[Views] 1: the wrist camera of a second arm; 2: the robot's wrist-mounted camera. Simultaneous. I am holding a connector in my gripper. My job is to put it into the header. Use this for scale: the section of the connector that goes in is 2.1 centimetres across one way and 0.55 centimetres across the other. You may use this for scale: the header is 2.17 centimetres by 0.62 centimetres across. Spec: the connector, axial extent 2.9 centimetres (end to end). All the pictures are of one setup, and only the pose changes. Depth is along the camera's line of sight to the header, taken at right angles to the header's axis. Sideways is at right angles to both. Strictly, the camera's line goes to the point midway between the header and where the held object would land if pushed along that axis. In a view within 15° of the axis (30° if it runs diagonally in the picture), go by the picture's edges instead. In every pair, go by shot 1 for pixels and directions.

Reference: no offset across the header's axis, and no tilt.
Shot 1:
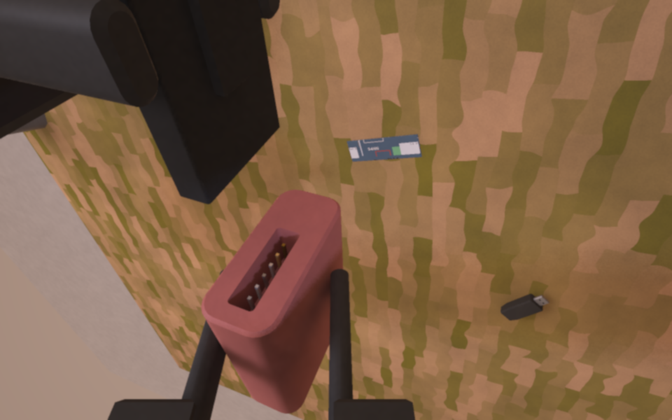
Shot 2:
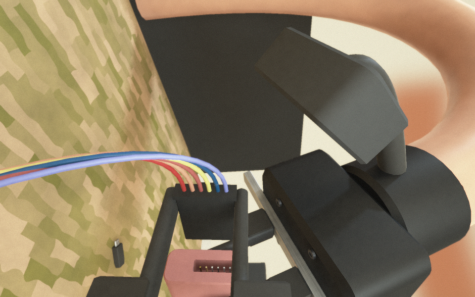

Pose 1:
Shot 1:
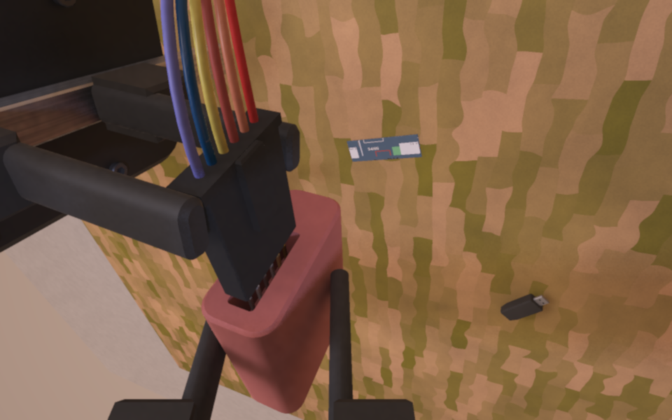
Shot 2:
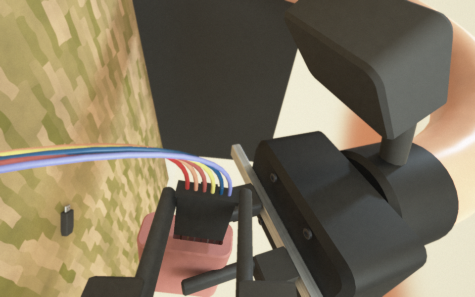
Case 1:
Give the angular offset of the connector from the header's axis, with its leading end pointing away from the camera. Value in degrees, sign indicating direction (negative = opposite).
-0.1
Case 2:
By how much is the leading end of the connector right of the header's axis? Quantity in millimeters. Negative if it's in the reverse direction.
-0.1
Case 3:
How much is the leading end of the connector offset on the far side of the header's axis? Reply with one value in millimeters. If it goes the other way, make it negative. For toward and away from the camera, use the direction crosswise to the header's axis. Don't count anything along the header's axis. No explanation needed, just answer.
0.1
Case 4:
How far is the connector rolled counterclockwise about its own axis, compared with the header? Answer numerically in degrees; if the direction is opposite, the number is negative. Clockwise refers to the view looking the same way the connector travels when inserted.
0.0
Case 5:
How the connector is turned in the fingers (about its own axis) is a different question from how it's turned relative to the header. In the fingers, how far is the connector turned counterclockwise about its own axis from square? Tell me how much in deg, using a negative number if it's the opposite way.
-0.3
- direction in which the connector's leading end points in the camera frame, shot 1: [0.04, 0.70, 0.72]

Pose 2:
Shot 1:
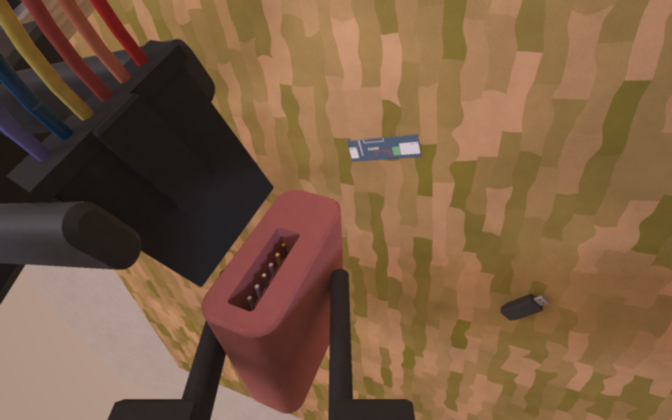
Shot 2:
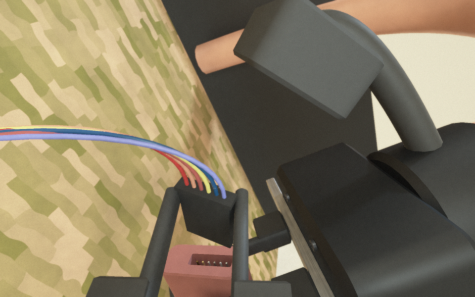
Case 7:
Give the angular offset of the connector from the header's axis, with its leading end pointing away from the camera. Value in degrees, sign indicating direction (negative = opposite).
4.4
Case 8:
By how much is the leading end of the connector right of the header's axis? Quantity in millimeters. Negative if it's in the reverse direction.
-4.4
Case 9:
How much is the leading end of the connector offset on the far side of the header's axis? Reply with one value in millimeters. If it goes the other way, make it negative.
-3.6
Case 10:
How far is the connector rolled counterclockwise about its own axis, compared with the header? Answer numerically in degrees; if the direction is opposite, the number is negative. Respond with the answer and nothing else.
-11.1
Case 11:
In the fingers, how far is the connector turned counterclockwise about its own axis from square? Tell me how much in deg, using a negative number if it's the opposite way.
-21.8
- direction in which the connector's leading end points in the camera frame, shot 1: [0.29, 0.52, 0.80]
